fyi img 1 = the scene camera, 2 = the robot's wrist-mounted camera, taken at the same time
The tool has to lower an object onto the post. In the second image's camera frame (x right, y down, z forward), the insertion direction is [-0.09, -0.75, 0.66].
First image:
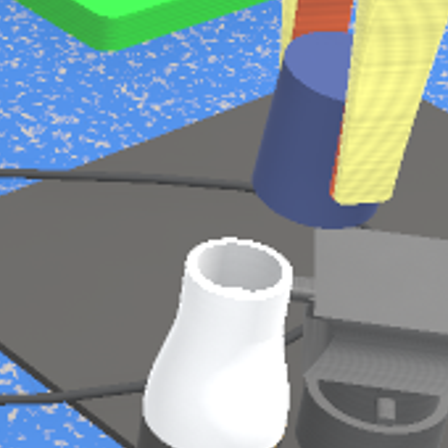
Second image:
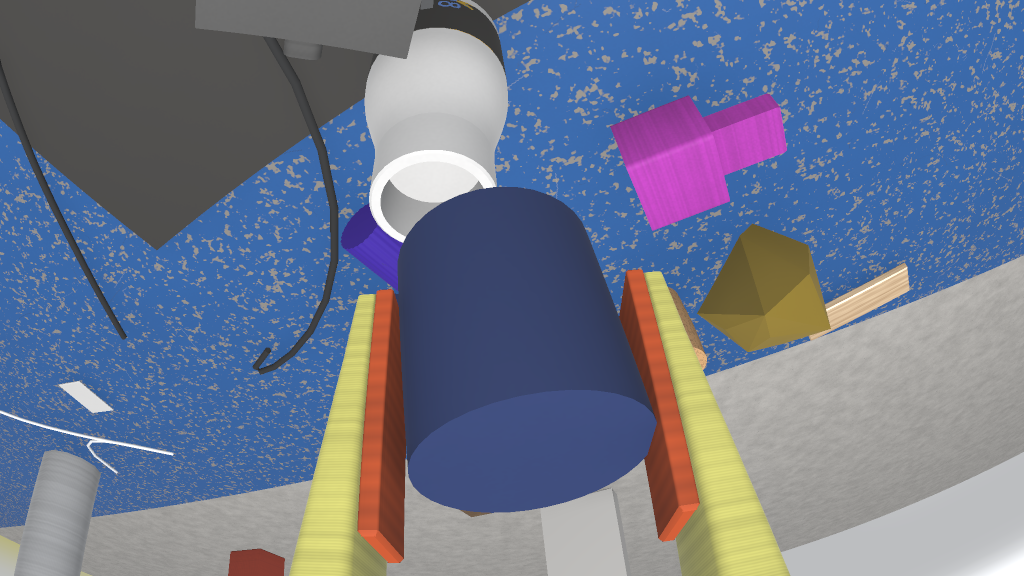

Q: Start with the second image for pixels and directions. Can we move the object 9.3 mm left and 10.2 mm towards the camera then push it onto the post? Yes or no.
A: No. That move goes the wrong way. Swing the object's rear end 4 deg left and 3 deg away from the camera, pivoting on its leading end. Shift the object 9.3 mm left and 10.2 mm away from the camera. Then slide it straight on.
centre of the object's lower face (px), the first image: [314, 191]
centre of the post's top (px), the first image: [239, 267]
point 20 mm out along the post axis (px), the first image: [253, 190]
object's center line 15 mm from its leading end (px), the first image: [331, 132]
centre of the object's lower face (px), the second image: [494, 264]
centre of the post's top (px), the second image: [433, 204]
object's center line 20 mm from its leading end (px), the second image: [518, 381]
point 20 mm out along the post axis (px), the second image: [432, 286]
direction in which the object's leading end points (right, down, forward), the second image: [-0.16, -0.71, 0.69]
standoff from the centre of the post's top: 25.4 mm
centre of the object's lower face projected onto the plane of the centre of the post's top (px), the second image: [485, 157]
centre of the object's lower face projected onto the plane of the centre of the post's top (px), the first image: [295, 290]
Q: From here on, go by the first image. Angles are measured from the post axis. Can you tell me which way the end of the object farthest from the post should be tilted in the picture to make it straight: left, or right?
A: Left
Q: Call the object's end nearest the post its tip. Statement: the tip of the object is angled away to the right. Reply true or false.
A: false
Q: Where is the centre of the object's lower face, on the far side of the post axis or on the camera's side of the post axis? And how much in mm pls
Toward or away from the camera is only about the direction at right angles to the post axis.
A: 5.3 mm to the camera's side
